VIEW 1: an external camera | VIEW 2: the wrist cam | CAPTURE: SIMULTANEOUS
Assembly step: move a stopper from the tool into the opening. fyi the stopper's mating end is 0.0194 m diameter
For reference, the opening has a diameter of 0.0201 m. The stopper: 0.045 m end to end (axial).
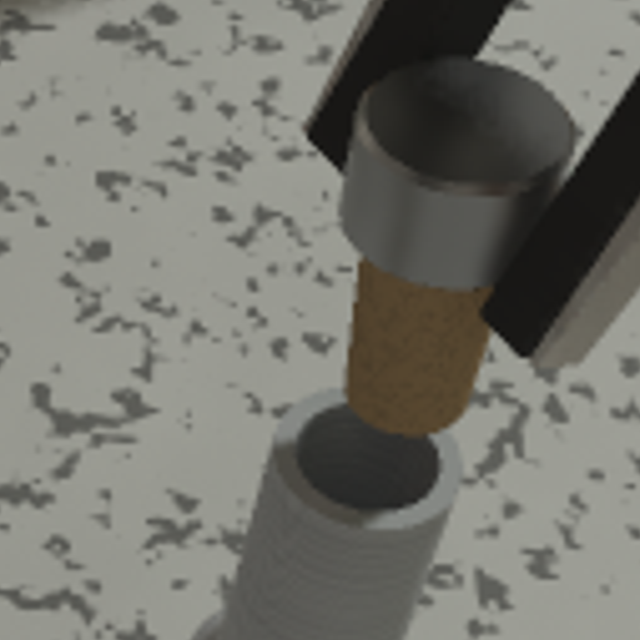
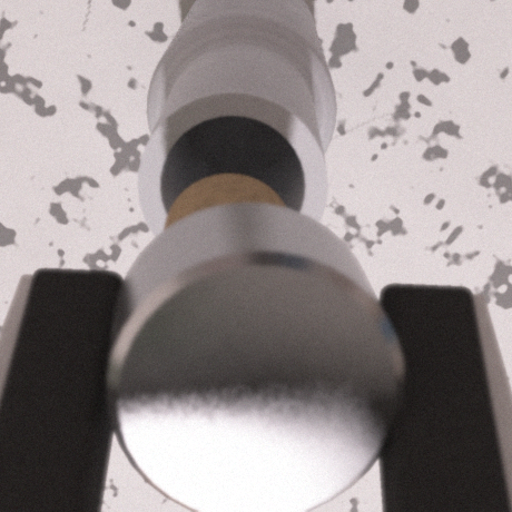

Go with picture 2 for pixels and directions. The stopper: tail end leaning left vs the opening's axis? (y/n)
no
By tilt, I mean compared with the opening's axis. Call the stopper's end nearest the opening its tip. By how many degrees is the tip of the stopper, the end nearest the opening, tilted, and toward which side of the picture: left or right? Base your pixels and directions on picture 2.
6° to the left
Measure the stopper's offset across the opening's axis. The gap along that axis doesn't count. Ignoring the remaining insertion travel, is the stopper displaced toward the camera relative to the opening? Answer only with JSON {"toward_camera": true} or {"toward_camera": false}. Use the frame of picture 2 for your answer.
{"toward_camera": false}
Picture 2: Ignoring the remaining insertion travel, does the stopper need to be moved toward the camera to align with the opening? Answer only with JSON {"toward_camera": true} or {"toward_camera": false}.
{"toward_camera": true}
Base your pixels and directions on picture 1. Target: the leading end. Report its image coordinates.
(405, 393)
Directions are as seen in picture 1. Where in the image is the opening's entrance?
(367, 456)
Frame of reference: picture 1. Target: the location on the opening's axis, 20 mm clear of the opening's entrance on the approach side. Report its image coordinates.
(400, 354)
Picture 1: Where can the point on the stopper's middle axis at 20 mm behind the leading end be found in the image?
(432, 276)
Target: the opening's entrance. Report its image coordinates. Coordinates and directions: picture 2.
(232, 186)
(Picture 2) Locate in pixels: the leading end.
(228, 235)
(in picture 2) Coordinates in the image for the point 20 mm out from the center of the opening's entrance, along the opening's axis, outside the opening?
(227, 232)
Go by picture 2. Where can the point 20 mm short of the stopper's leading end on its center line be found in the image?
(238, 293)
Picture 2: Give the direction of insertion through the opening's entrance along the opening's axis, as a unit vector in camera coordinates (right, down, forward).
[0.04, -0.28, 0.96]
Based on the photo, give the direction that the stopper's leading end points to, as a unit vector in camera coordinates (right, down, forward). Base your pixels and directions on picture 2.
[-0.06, -0.29, 0.96]
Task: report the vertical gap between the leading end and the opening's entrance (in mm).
10.9
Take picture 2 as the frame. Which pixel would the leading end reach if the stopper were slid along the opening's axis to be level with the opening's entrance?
(230, 210)
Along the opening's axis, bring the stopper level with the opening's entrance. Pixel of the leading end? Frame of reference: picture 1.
(388, 448)
